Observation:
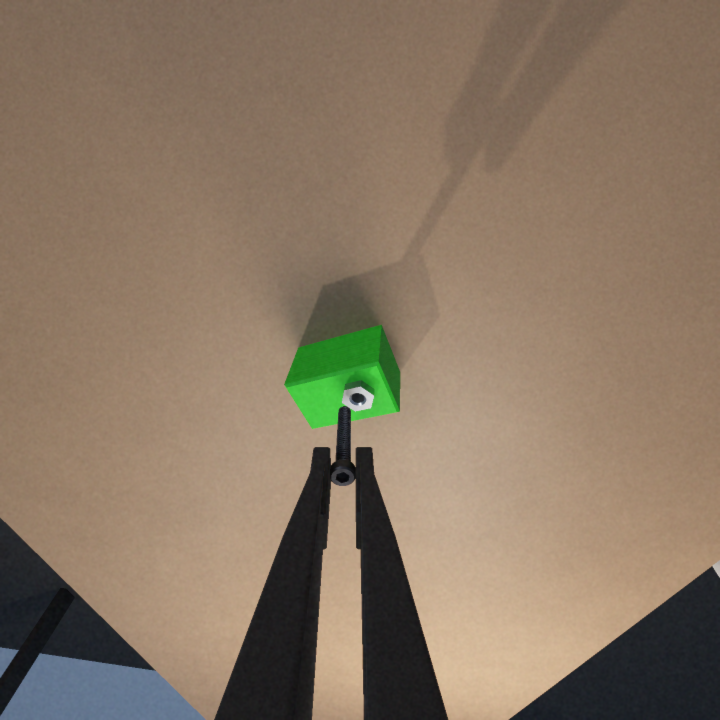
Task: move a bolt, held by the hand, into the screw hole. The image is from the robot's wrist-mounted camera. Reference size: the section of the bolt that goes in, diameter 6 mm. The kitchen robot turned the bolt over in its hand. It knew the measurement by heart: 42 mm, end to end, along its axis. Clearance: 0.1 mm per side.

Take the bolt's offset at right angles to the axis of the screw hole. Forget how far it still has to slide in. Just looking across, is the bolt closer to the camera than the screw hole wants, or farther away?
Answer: farther away

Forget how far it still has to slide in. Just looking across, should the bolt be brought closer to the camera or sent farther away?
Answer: closer

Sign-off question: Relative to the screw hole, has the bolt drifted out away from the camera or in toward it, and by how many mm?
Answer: Out away from the camera, 4.0 mm

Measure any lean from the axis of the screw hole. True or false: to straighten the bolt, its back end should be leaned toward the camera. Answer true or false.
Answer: false

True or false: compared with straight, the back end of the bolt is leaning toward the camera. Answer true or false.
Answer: true

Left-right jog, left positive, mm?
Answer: -5.1 mm

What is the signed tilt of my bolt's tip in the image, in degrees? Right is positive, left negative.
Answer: -4.7°

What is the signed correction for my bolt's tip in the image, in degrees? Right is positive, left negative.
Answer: 4.7°

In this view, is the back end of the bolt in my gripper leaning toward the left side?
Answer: No
